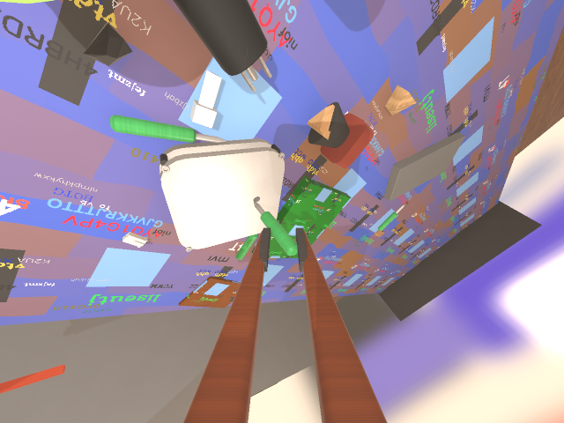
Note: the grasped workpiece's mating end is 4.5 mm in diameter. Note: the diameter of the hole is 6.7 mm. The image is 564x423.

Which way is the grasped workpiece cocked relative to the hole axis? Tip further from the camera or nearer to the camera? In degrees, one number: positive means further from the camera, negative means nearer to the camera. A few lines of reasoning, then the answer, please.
If it were straight, the grasped workpiece would be seen about 45° from end-on
It's seen about 40° from end-on
Its back end leans 45 - 40 = 5° nearer to the camera, so its tip points further from the camera
Answer: 5
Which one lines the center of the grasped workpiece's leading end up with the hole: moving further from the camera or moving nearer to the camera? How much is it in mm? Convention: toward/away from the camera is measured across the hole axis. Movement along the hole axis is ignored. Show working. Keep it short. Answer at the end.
Tip at [253, 201], hole at [256, 199]
Gap along the axis ≈ 1.8 mm
Pushed straight in, it lands at [253, 200]
Its miss has a component of 0.8 px nearer to the camera
Scale that way ≈ 0.75 px/mm
Offset = 0.8 / 0.75 = 1.1 mm
Answer: 1.1 mm further
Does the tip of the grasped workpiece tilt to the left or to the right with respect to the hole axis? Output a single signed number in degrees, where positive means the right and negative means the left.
-6
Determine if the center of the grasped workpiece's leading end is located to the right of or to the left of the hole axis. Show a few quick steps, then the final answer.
Tip at [253, 201], hole at [256, 199]
Gap along the axis ≈ 1.8 mm
Pushed straight in, it lands at [253, 200]
Its miss has a component of 3.6 px to the left
Scale that way ≈ 1.06 px/mm
Offset = 3.6 / 1.06 = 3.4 mm
Answer: left
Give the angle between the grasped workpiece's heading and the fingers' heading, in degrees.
32
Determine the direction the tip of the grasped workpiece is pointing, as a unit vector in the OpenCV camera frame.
[-0.50, -0.53, 0.68]
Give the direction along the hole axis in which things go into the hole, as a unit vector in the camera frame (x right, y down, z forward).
[-0.43, -0.65, 0.62]
